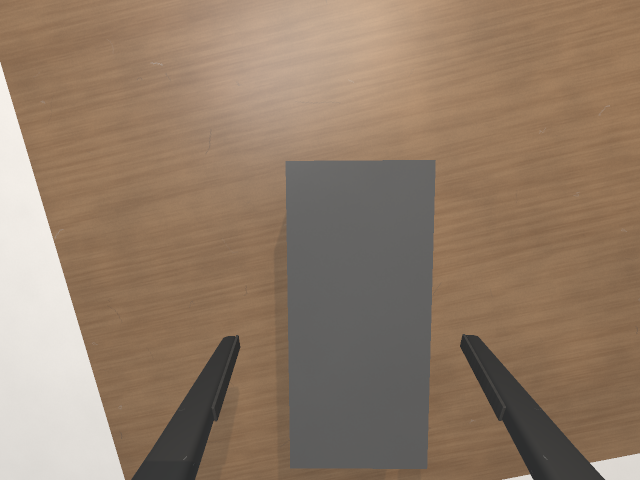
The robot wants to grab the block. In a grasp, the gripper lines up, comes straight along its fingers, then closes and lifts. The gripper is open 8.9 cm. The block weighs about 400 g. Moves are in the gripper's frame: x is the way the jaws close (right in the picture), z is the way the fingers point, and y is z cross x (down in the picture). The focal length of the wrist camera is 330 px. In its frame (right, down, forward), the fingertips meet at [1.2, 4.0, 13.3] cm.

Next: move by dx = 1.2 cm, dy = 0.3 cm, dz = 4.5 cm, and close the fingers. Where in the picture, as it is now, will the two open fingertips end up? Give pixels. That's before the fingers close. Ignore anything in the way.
[281, 285] and [449, 284]

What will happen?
It's held firmly, and lifts cleanly.
